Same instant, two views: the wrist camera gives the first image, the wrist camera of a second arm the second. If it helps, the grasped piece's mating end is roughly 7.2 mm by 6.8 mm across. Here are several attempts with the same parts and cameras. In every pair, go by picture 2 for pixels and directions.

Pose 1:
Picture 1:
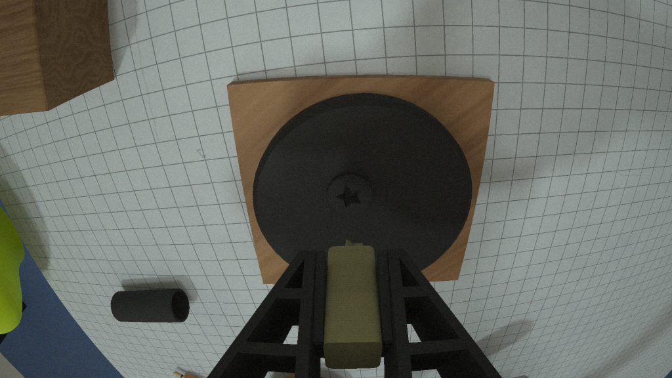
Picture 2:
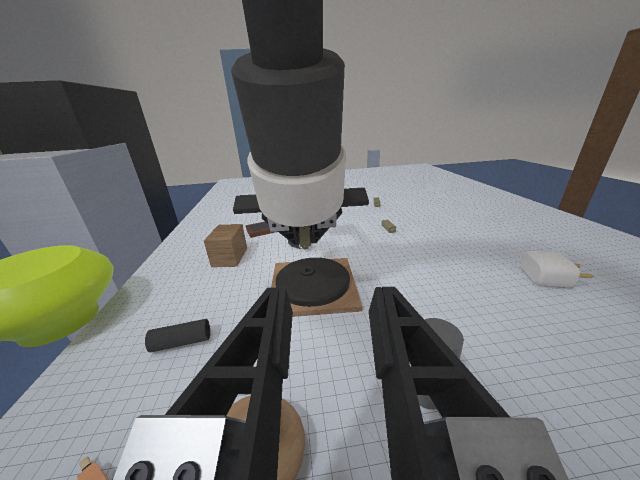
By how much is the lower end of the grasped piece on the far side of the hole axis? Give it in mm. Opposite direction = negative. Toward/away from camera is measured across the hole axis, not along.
0

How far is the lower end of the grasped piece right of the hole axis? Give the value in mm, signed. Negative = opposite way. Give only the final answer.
0

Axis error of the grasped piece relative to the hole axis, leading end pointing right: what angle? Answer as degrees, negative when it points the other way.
0
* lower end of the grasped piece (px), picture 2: (305, 248)
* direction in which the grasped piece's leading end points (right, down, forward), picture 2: [0.05, 0.89, 0.45]

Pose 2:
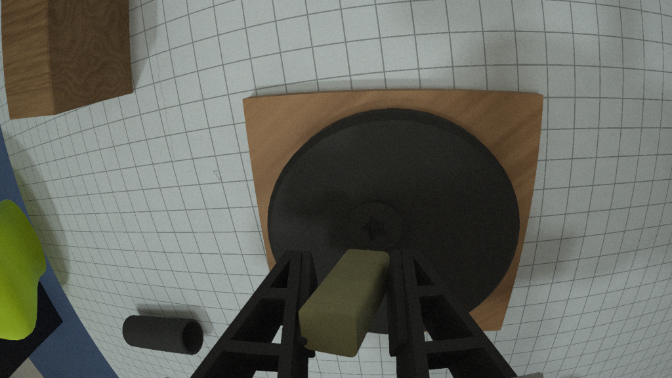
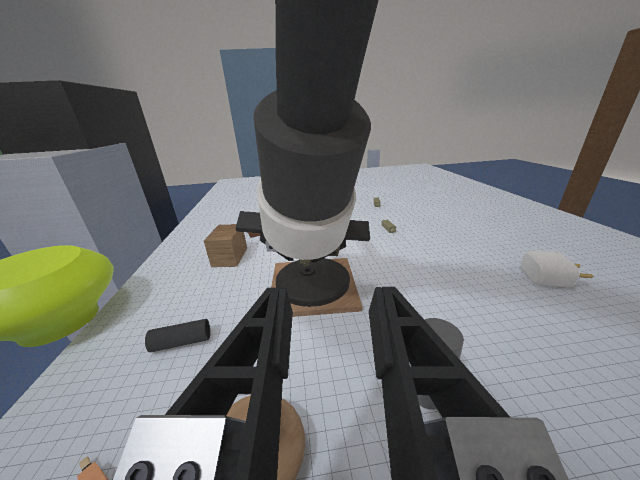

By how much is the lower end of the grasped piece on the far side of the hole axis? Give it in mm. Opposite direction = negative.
-5

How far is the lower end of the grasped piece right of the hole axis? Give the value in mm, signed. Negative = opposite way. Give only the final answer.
0

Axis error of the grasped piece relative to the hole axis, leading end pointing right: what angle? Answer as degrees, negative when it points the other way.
+9
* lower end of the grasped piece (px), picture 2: (306, 265)
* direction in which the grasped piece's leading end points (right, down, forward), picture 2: [0.22, 0.93, 0.30]

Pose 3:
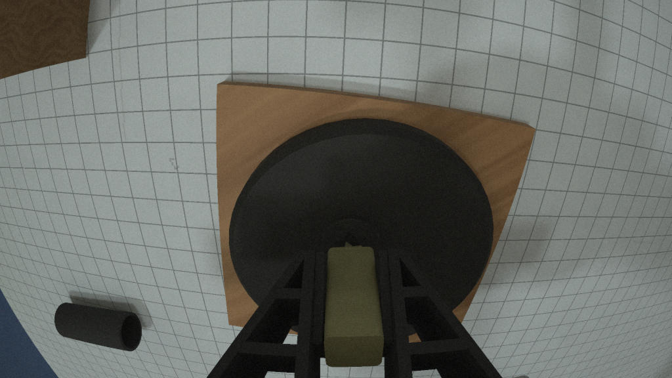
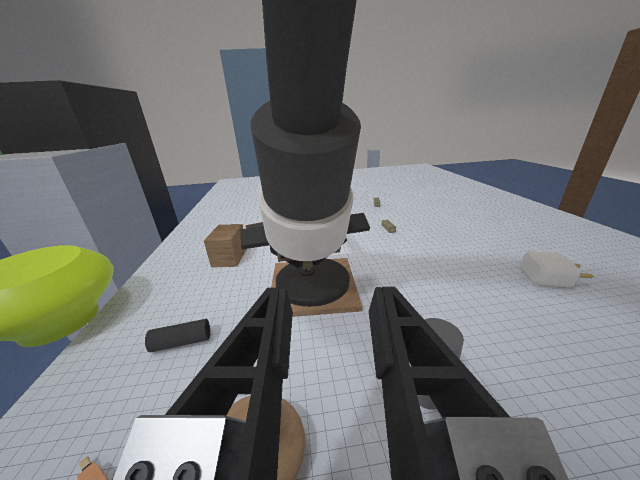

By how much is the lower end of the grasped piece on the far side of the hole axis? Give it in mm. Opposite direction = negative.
-1

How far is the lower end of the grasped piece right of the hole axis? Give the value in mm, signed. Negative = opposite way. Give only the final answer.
0

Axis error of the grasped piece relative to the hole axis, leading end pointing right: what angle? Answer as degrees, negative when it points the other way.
0
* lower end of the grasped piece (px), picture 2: (307, 269)
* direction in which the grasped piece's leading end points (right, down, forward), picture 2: [0.05, 0.89, 0.45]

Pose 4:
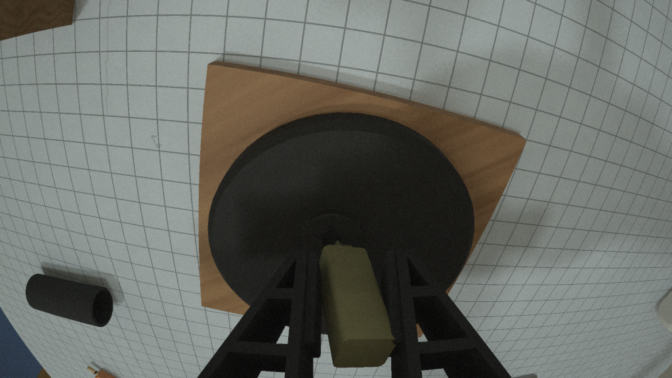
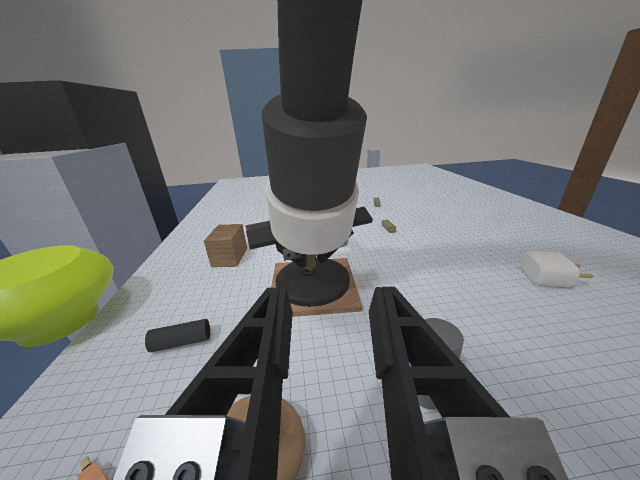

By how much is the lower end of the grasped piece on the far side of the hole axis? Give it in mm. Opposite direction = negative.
-2

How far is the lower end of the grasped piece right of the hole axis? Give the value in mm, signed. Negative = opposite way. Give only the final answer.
+2

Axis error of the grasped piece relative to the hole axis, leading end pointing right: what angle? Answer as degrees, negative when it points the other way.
-7
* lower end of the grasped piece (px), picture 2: (309, 269)
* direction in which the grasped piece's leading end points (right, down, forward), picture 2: [-0.07, 0.91, 0.41]
